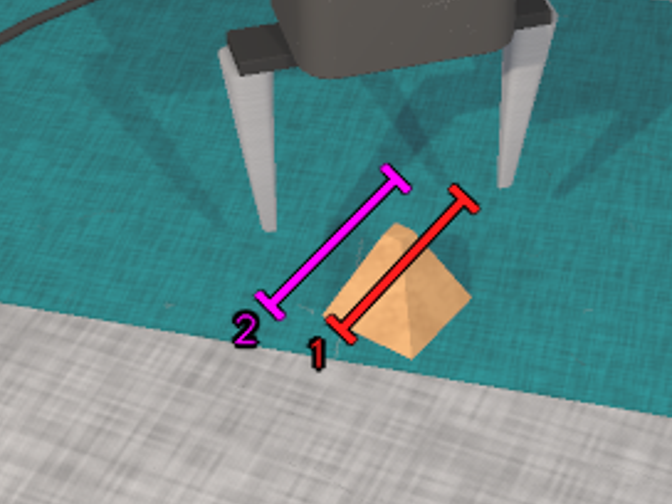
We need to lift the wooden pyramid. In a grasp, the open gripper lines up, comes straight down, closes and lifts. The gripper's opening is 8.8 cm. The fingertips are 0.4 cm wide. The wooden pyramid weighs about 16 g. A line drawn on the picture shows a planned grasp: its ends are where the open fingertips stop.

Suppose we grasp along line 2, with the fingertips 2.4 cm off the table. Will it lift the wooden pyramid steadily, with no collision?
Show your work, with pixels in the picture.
Open fingertips: [269, 305] and [395, 178]
Way in: clear.
Between the pads: nothing. They close 1.4 cm to the side of it.
Answer: No
